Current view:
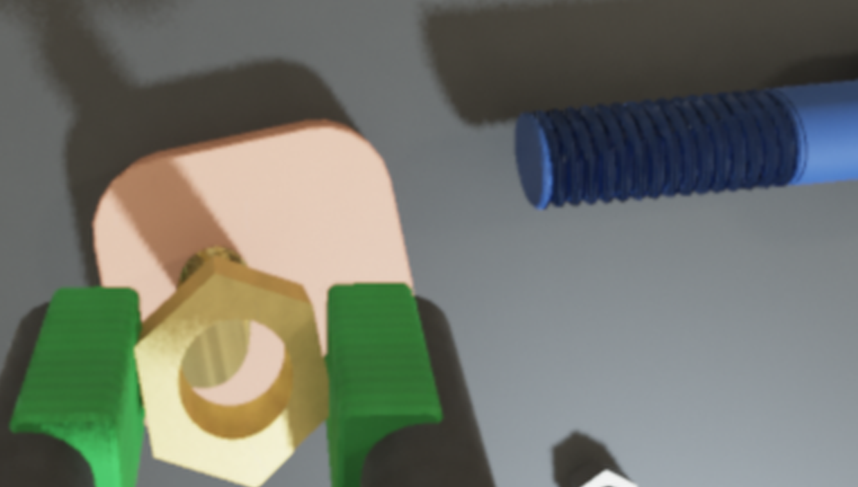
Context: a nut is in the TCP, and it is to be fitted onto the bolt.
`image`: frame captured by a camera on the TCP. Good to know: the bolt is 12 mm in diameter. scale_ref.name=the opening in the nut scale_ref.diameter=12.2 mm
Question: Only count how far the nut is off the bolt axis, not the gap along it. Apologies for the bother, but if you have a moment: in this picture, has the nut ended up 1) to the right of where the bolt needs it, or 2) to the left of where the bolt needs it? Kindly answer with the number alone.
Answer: 1
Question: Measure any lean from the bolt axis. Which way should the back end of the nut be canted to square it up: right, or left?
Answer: It should be canted left.
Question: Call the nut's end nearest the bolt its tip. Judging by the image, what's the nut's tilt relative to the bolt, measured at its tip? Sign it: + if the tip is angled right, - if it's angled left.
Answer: -4°
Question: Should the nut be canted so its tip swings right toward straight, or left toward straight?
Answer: Right
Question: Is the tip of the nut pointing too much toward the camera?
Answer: No
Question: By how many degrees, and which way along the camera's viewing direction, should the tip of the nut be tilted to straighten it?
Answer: 3° toward the camera
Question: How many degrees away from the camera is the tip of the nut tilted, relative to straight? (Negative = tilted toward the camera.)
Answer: 3°
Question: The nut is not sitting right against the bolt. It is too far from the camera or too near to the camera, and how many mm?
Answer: Too near to the camera, by 3.4 mm.
